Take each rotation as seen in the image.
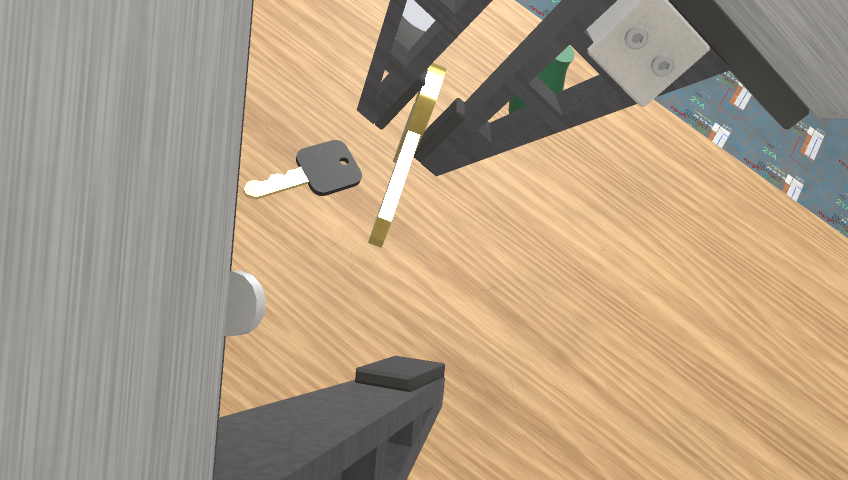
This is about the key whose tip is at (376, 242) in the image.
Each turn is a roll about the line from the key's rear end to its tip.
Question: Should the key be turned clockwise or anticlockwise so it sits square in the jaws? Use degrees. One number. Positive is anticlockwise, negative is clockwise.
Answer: -21
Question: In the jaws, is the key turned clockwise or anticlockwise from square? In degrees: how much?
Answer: anticlockwise, 21°
